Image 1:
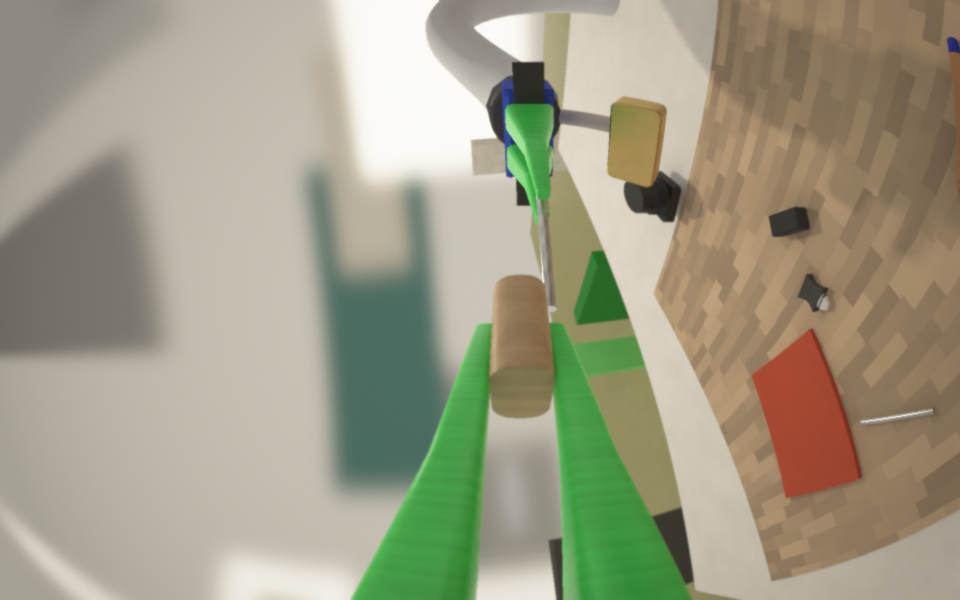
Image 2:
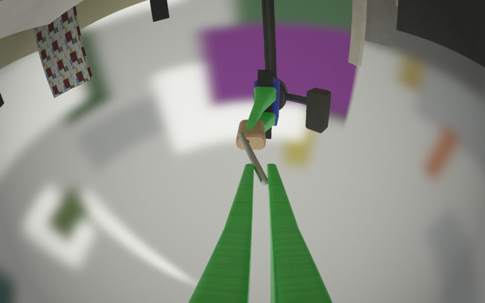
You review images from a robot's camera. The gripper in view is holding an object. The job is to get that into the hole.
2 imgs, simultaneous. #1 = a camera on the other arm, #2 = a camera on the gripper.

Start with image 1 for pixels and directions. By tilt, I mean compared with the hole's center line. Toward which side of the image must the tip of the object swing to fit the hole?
Right
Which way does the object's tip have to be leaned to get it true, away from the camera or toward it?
Toward
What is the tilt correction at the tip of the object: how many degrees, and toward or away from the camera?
16° toward the camera
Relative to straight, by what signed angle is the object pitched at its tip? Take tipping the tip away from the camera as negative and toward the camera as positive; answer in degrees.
-16°
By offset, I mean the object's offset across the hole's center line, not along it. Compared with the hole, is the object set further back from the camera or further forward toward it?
Further back
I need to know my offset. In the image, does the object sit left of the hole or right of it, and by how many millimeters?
Right of it, 10.1 mm
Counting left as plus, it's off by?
-10.1 mm
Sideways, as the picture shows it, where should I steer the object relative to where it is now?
Further left
